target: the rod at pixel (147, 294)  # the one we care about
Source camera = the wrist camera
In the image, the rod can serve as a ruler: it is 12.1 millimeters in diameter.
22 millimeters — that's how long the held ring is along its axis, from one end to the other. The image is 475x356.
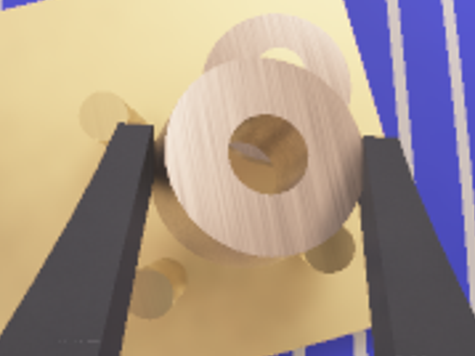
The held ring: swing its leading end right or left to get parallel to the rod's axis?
Right
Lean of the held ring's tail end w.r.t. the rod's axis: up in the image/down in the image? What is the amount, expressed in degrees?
Up, 10 degrees
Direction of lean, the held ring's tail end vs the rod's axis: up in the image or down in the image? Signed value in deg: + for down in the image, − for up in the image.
-10
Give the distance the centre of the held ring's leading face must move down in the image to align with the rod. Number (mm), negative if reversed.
27.9
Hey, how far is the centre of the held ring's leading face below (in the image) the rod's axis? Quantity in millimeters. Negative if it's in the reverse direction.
-27.9
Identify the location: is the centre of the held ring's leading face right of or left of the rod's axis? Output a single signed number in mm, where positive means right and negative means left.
21.4
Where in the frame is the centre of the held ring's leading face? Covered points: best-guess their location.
[240, 177]
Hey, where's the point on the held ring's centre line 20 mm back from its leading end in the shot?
[266, 155]
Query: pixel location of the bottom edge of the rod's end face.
[147, 319]
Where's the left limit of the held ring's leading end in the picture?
[149, 169]
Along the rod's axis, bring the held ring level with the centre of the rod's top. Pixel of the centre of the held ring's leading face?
[241, 179]
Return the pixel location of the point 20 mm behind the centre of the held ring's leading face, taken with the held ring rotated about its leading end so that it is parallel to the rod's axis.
[239, 173]
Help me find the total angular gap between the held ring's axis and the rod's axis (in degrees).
18 degrees
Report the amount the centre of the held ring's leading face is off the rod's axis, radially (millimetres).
35.2 mm
